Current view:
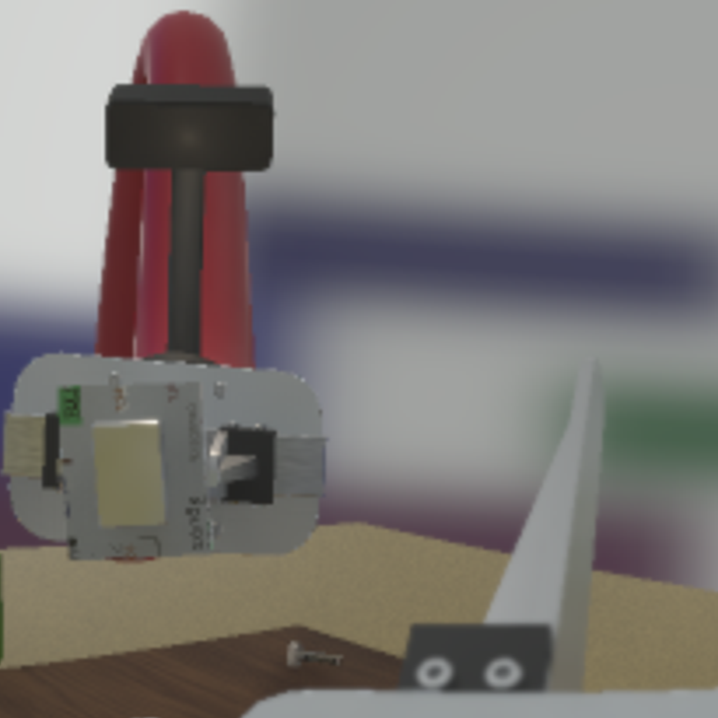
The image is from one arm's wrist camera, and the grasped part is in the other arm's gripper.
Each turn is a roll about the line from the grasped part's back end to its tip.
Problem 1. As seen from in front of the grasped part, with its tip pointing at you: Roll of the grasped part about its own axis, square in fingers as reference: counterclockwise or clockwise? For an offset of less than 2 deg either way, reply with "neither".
counterclockwise
